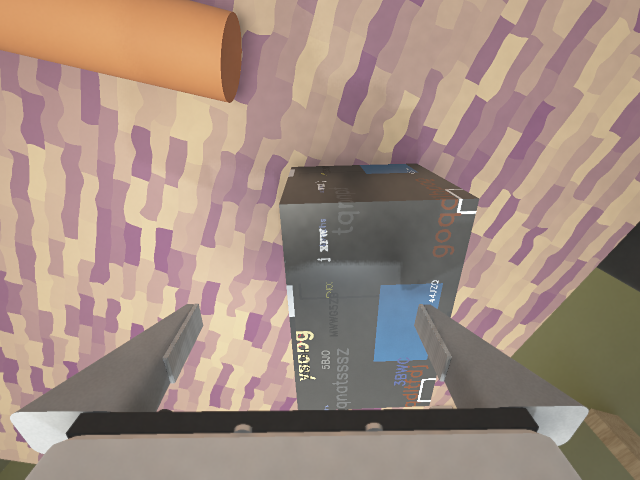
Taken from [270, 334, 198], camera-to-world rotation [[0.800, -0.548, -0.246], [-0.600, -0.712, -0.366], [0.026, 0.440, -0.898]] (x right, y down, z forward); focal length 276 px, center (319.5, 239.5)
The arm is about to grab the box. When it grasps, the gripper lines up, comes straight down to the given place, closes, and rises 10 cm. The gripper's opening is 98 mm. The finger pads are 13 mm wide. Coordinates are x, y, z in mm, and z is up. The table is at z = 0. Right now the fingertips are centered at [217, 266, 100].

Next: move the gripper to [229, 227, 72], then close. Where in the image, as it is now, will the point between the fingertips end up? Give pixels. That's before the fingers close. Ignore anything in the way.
[367, 313]

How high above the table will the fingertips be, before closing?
72 mm

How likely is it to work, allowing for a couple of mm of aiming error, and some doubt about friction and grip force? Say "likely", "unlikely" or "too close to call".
likely
